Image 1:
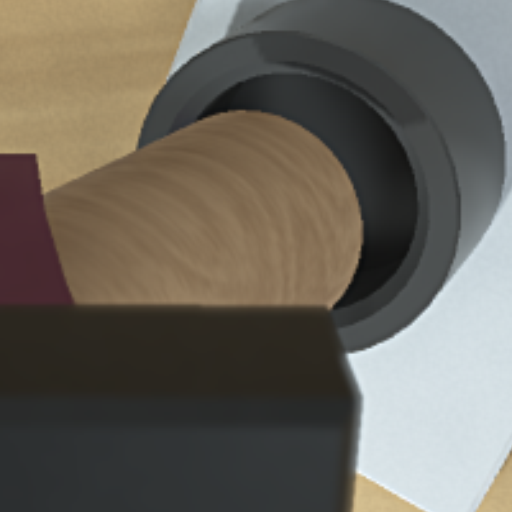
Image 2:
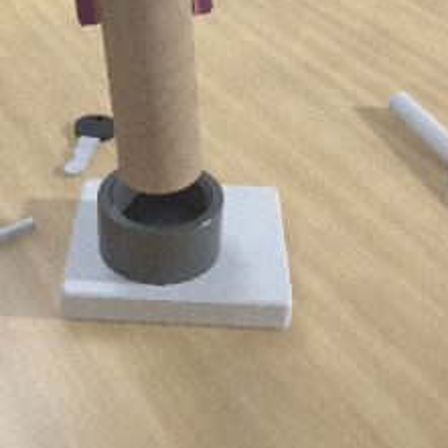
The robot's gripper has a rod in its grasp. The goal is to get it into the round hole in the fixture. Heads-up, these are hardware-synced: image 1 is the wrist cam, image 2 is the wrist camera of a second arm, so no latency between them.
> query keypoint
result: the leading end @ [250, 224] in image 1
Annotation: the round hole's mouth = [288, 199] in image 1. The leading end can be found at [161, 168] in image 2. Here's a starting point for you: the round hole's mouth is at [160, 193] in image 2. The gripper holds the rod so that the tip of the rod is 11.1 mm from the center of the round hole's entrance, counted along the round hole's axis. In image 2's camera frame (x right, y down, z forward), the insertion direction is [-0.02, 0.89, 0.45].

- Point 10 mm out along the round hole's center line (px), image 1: [259, 225]
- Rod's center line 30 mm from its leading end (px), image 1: [148, 289]
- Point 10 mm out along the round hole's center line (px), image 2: [161, 169]
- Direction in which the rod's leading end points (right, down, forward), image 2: [0.08, 0.88, 0.47]
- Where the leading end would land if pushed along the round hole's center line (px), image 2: [160, 195]
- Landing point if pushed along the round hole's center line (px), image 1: [283, 195]
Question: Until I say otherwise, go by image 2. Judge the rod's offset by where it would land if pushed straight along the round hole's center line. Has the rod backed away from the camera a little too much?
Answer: No
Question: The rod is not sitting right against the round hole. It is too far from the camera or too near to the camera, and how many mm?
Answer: Too near to the camera, by 0.9 mm.
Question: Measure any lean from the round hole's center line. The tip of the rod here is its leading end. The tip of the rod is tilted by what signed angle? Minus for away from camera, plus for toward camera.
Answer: -2°
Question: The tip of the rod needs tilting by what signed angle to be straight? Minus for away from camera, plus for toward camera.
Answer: +2°
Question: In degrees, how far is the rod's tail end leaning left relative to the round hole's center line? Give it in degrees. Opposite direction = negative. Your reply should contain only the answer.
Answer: +6
